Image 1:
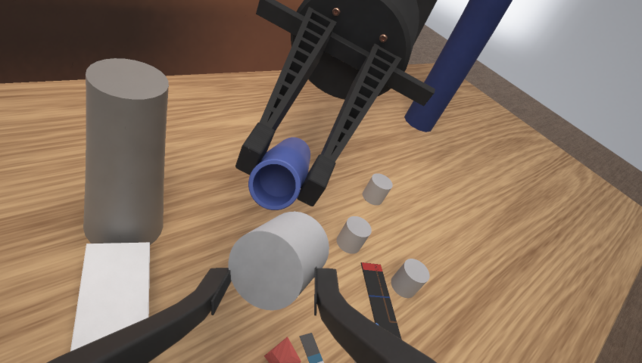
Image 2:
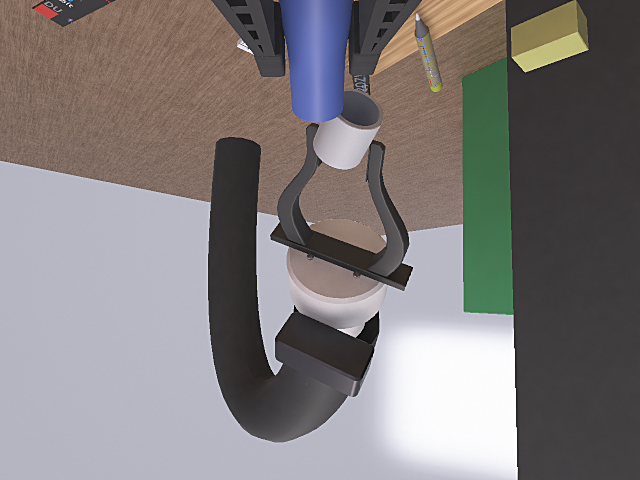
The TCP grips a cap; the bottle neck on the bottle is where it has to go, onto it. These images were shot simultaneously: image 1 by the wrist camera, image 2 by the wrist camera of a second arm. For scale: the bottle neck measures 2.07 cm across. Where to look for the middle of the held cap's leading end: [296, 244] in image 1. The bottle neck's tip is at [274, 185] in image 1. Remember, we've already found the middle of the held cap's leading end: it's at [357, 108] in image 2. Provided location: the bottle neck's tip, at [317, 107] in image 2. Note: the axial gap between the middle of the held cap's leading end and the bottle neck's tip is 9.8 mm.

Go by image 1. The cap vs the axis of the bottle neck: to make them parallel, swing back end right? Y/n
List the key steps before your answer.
Leading end at [296, 244]
20 mm back along its center line: [274, 263]
If it were straight, that would be at [293, 264]
The difference has a component of 19.6 px left
At about 3.04 px/mm, that's 19.6 / 3.04 = 6.4 mm
Its back end leans asin(6.4 / 20) = 19° that way, so its leading end points right
=> yes
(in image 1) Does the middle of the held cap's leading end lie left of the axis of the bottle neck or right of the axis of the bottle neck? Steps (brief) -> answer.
Leading end at [296, 244], bottle neck at [274, 185]
Gap along the axis ≈ 9.8 mm
Pushed straight on, it lands at [297, 236]
Its miss has a component of 22.9 px right
Scale that way ≈ 2.5 px/mm
Offset = 22.9 / 2.5 = 9.2 mm
=> right
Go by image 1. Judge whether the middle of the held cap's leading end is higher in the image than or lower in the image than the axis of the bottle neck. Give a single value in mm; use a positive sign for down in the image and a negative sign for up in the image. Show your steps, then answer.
Leading end at [296, 244], bottle neck at [274, 185]
Gap along the axis ≈ 9.8 mm
Pushed straight on, it lands at [297, 236]
Its miss has a component of 51.5 px down in the image
Scale that way ≈ 2.43 px/mm
Offset = 51.5 / 2.43 = 21.2 mm
=> +21.2
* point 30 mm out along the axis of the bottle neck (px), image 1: [264, 201]
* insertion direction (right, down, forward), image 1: [-0.01, -0.17, 0.99]
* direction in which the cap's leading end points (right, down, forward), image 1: [0.32, -0.15, 0.94]
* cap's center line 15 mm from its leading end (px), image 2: [346, 131]
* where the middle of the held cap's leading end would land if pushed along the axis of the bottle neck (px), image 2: [358, 87]
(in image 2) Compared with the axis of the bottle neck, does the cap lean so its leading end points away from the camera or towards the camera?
towards
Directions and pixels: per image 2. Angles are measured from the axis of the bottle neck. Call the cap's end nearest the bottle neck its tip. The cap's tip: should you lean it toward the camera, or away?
away
